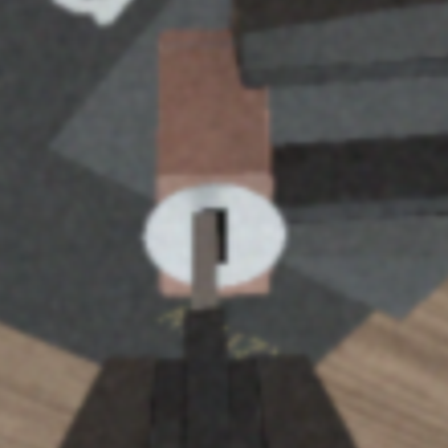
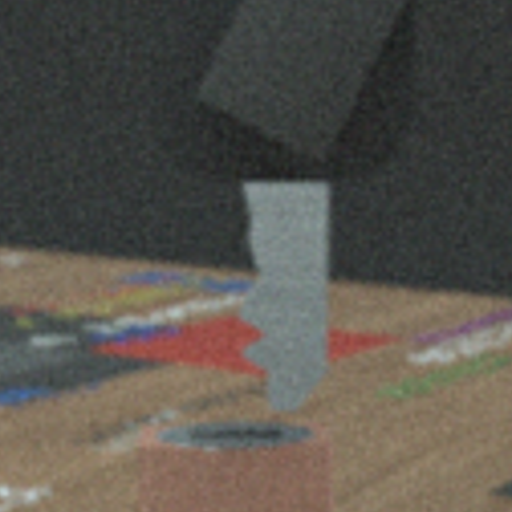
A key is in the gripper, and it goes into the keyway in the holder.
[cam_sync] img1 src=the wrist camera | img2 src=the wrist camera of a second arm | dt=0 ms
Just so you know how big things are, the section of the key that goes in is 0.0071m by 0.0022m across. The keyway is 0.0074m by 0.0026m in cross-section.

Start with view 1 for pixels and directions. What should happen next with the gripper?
Move the key 1.0 mm right and 3.9 mm away from the camera. Then push it straight in.
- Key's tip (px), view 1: [203, 220]
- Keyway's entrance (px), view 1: [215, 236]
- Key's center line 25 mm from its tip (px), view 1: [207, 430]
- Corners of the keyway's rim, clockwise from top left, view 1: [200, 207], [228, 206], [228, 265], [201, 265]
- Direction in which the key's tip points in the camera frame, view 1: [-0.01, -0.70, 0.71]
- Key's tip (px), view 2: [282, 407]
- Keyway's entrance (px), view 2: [235, 434]
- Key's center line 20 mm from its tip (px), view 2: [281, 157]
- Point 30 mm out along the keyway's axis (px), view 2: [230, 51]
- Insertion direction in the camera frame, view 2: [0.01, 0.98, 0.20]
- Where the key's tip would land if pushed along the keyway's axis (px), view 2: [282, 432]
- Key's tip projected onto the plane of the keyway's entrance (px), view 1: [203, 205]
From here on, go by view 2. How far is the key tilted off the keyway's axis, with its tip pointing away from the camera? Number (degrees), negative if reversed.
0.0
